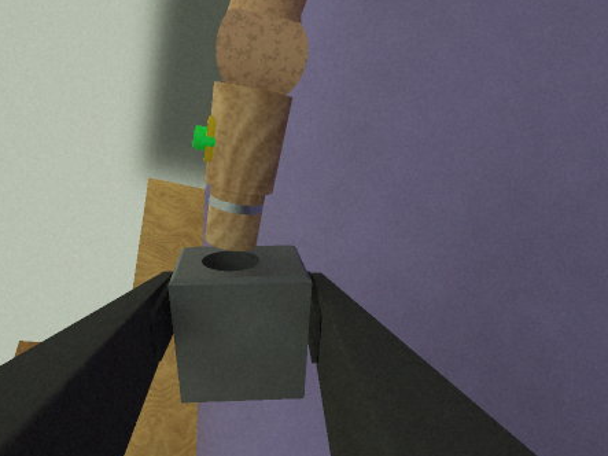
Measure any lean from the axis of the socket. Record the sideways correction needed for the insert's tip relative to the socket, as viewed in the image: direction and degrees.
Right, 10°
